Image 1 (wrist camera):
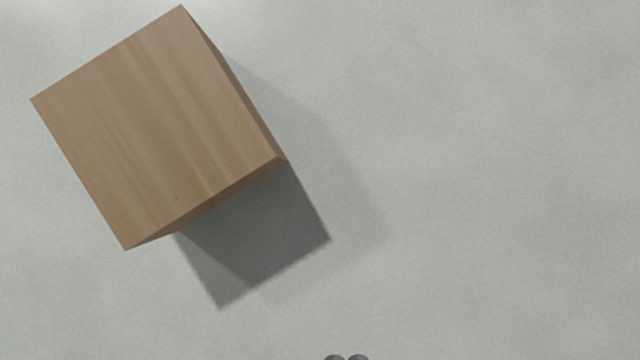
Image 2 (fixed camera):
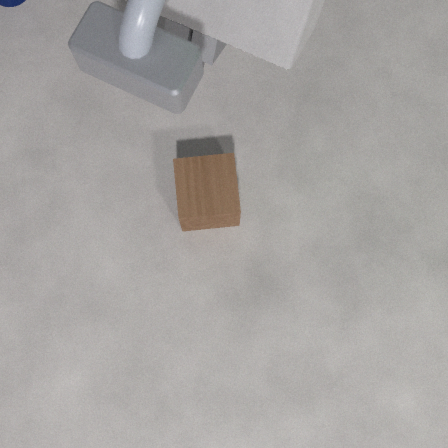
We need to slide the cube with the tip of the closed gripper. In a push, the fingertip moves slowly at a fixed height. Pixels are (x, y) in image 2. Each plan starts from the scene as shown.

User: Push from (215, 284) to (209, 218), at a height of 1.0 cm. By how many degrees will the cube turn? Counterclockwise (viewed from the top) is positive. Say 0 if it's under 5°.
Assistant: 0

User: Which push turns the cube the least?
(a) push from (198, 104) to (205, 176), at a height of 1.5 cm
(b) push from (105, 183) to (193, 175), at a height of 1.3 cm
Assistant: (a)

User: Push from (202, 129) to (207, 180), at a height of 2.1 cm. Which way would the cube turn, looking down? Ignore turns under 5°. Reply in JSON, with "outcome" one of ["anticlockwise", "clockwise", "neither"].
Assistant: {"outcome": "neither"}
